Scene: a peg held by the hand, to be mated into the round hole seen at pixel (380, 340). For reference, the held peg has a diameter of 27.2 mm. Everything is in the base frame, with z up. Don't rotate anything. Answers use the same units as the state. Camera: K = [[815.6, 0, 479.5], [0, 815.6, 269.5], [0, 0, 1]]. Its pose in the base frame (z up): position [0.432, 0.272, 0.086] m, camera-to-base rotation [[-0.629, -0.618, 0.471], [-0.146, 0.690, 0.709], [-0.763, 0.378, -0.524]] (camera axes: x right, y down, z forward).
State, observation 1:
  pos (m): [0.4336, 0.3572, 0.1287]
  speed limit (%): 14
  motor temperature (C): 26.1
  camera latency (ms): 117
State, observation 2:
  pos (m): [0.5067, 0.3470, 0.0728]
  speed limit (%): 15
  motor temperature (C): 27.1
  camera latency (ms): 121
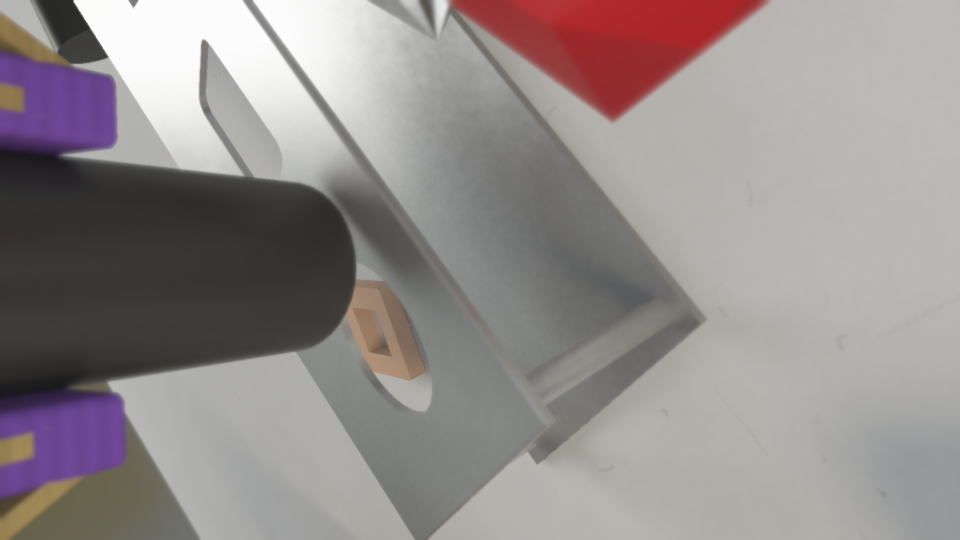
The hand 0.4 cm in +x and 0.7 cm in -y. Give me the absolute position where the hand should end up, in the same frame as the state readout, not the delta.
[0.5107, 0.3400, 0.0728]

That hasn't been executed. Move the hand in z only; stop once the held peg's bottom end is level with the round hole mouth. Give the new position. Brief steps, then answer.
Now at [0.5067, 0.3470, 0.0728]
Move by [0.0000, 0.0000, -0.0078]
x: 0.5067 + 0.0000 = 0.5067
y: 0.3470 + 0.0000 = 0.3470
z: 0.0728 - 0.0078 = 0.0650
Answer: [0.5067, 0.3470, 0.0650]

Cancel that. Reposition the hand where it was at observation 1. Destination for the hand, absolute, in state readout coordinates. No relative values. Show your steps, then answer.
Now at [0.5067, 0.3470, 0.0728]
Move by [-0.0731, 0.0102, 0.0559]
x: 0.5067 - 0.0731 = 0.4336
y: 0.3470 + 0.0102 = 0.3572
z: 0.0728 + 0.0559 = 0.1287
Answer: [0.4336, 0.3572, 0.1287]
